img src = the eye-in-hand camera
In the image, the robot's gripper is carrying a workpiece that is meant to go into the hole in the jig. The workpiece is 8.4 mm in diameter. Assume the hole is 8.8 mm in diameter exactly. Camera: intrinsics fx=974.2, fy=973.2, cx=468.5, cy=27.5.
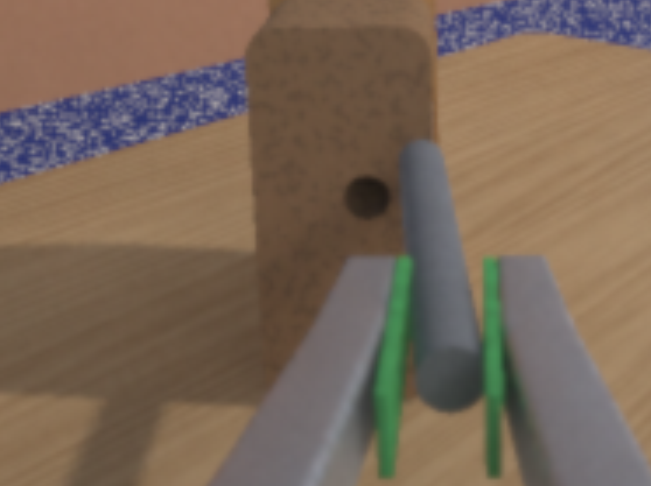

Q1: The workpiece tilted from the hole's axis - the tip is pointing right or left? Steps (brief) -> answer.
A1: Tip at (421,161)
50 mm back along its center line: (439,290)
If it were straight, that would be at (416,293)
The difference has a component of 22.4 px right
At about 7.5 px/mm, that's 22.4 / 7.5 = 3.0 mm
Its tail end leans asin(3.0 / 50) = 3° that way, so its tip points left
Answer: left
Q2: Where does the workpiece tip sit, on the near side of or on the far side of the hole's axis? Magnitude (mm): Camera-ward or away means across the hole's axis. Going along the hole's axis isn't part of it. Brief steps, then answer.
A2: Tip at (421,161), hole at (367,197)
Gap along the axis ≈ 1.3 mm
Pushed straight in, it lands at (421,159)
Its miss has a component of 43.4 px to the near side
Scale that way ≈ 5.09 px/mm
Offset = 43.4 / 5.09 = 8.5 mm
Answer: near side, 8.5 mm
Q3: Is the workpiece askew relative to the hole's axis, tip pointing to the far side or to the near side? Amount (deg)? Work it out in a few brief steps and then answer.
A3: If it were straight, the workpiece would be seen about 20° from end-on
It's seen about 20° from end-on
Its tail end leans 20 - 20 = 0°
Answer: 0°
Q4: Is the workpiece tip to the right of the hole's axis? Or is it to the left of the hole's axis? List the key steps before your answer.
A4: Tip at (421,161), hole at (367,197)
Gap along the axis ≈ 1.3 mm
Pushed straight in, it lands at (421,159)
Its miss has a component of 49.8 px right
Scale that way ≈ 5.41 px/mm
Offset = 49.8 / 5.41 = 9.2 mm
Answer: right
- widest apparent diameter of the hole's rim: 47 px
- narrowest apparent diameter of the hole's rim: 44 px
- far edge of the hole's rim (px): (364,219)
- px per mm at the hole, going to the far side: 5.0
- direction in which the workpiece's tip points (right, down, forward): [-0.10, -0.21, 0.97]
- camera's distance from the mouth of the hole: 18.5 cm
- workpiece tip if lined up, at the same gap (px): (366,200)
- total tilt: 3°
